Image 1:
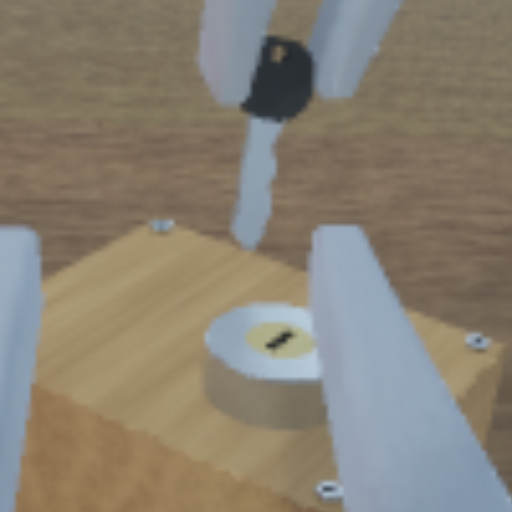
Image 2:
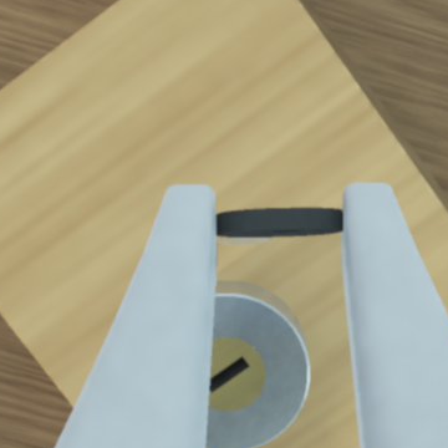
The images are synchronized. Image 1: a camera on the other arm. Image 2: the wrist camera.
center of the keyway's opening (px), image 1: [280, 340]
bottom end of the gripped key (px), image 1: [247, 246]
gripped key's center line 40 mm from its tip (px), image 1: [276, 66]
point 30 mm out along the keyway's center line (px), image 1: [296, 207]
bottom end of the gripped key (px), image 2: [240, 238]
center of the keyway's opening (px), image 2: [227, 374]
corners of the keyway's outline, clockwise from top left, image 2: [204, 382], [242, 355], [250, 366], [211, 393]
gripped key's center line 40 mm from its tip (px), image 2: [282, 221]
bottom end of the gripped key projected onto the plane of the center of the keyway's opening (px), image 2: [241, 231]
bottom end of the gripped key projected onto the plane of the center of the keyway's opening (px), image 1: [244, 277]

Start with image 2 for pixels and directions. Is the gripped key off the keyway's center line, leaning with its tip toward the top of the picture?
no

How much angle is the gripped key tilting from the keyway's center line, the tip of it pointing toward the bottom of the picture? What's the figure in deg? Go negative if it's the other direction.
13.6

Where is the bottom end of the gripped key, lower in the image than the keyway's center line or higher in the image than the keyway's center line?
higher

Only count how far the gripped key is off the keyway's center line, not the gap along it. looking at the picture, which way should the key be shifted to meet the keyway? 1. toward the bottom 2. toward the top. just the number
1

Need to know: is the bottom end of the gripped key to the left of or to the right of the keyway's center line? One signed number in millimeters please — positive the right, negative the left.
2.7

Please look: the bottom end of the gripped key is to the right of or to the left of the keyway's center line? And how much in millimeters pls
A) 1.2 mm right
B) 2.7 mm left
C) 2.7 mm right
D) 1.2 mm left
C

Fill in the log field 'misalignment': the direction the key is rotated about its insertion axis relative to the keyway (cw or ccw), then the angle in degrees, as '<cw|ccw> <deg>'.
cw 35.3

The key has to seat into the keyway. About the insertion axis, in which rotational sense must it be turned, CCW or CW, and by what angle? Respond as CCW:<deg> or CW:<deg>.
CCW:35.3
